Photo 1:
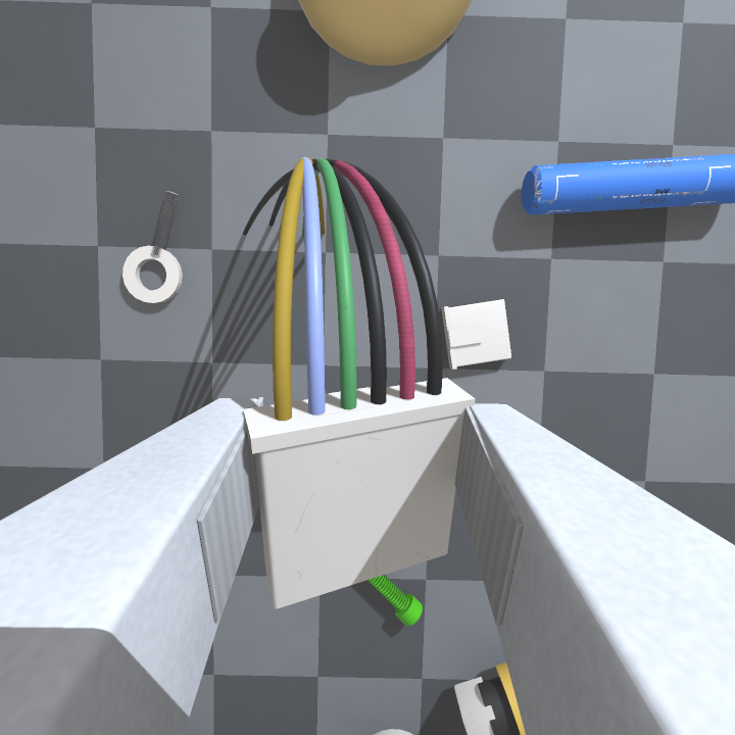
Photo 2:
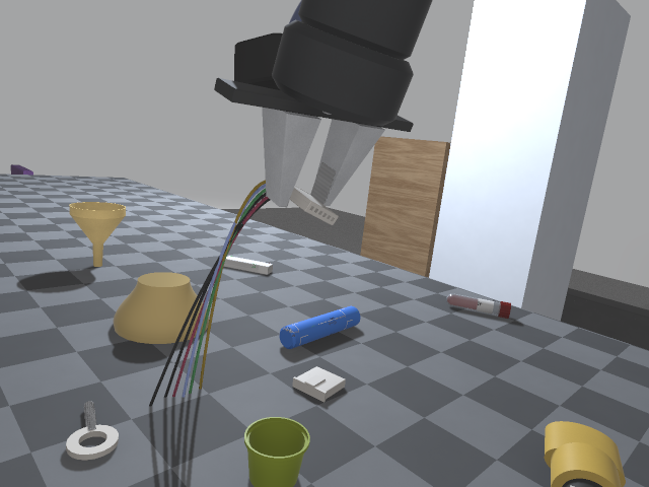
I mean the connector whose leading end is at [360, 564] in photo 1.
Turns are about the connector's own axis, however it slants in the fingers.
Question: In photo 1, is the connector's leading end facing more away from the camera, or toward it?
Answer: Away
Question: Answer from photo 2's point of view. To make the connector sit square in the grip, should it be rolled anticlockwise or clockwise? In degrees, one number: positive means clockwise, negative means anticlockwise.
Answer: -22
